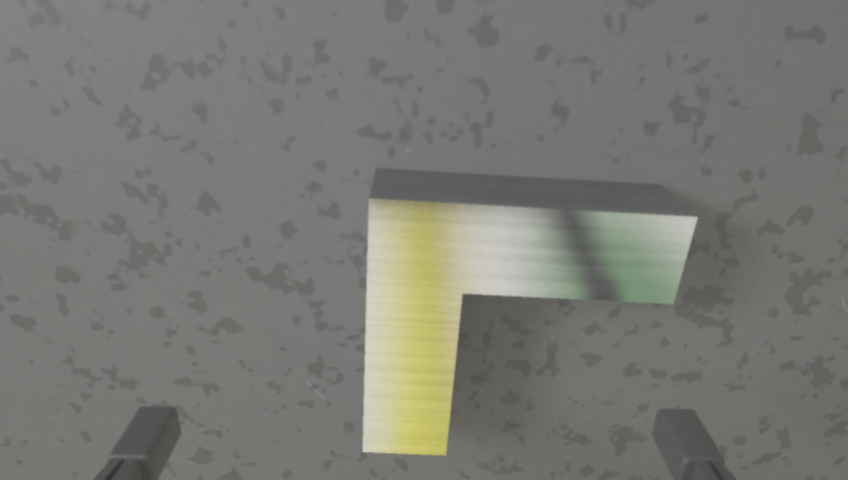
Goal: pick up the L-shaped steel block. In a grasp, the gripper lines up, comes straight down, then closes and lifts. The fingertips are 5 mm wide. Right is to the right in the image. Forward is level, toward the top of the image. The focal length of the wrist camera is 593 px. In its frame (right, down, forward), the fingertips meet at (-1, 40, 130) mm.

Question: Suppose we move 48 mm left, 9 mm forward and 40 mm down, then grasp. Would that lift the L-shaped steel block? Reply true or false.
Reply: false

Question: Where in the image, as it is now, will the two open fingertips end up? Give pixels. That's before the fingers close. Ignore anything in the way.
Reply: (53, 294) and (432, 296)

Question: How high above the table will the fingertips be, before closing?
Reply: 8 mm

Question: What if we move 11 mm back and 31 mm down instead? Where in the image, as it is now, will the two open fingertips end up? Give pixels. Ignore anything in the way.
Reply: (229, 372) and (606, 374)
